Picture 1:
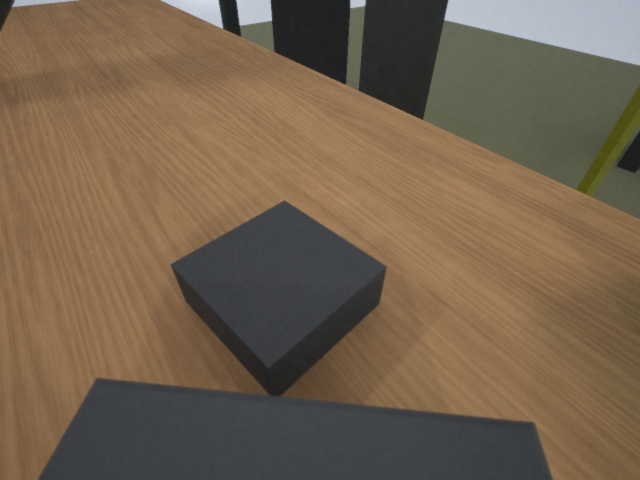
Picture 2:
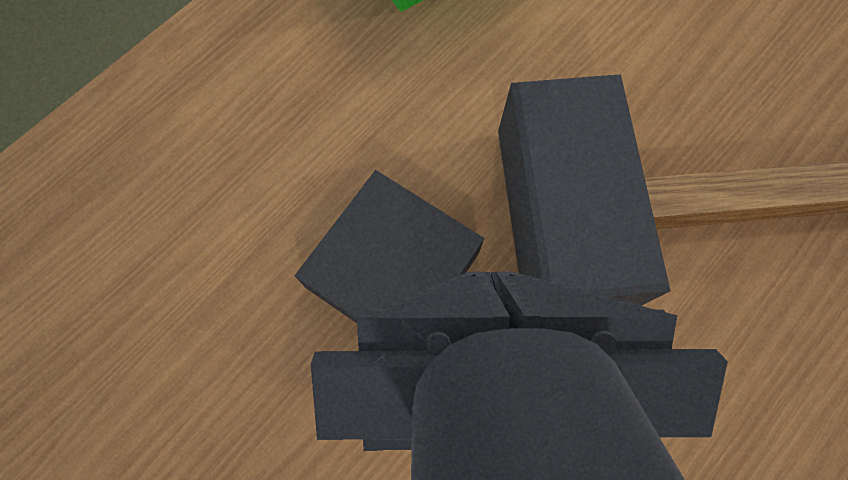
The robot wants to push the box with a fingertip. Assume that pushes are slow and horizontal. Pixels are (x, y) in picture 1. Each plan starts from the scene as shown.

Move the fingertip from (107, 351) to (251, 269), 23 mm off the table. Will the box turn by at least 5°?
Yes

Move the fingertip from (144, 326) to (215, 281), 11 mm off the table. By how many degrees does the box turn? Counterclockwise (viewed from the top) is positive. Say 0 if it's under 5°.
-22

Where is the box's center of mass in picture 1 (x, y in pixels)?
(280, 285)
